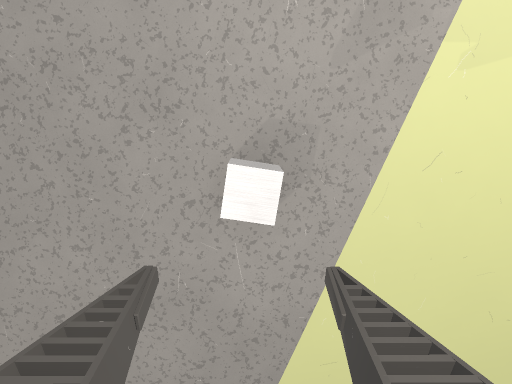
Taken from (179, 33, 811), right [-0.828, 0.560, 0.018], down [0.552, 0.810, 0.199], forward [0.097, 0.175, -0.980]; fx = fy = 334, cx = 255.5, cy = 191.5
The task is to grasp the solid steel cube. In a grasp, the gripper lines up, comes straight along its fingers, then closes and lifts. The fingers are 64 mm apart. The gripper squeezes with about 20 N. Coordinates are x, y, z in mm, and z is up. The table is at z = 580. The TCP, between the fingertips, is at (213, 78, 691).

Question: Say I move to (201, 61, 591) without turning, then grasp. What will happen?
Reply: It's held firmly, and lifts cleanly.
